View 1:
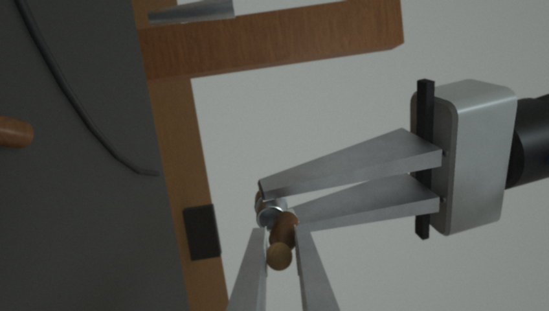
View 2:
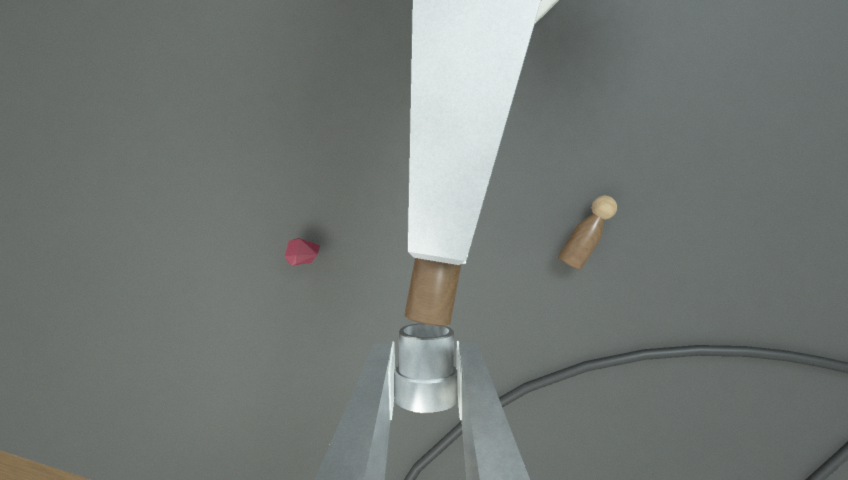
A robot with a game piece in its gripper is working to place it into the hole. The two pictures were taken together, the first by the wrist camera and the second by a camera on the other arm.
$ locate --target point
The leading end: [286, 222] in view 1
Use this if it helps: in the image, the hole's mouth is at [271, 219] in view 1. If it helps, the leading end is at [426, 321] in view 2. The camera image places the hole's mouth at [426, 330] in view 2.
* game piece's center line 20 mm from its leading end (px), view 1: [282, 239]
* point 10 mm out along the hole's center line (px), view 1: [271, 229]
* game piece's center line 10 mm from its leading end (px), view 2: [432, 289]
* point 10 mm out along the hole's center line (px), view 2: [426, 300]
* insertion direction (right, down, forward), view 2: [-0.01, 0.99, 0.11]
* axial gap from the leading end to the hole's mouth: 0.55 cm
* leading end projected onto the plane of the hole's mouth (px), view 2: [426, 338]
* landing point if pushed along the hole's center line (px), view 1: [285, 216]

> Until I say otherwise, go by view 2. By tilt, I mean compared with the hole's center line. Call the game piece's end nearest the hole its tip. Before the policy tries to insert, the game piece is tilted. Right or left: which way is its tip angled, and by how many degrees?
Left, 10 degrees

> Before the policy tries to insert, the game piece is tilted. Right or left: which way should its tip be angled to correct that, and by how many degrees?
Right, 10 degrees

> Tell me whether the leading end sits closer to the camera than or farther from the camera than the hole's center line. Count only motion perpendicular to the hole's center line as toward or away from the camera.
closer

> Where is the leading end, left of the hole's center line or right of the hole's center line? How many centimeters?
0.02 cm right

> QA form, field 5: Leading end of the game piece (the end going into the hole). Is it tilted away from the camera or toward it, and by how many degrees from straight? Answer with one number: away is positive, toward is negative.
-7°

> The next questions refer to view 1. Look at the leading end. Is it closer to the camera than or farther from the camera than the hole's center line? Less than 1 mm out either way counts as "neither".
closer

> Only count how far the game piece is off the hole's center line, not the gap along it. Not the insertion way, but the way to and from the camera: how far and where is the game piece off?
1.3 mm too close to the camera
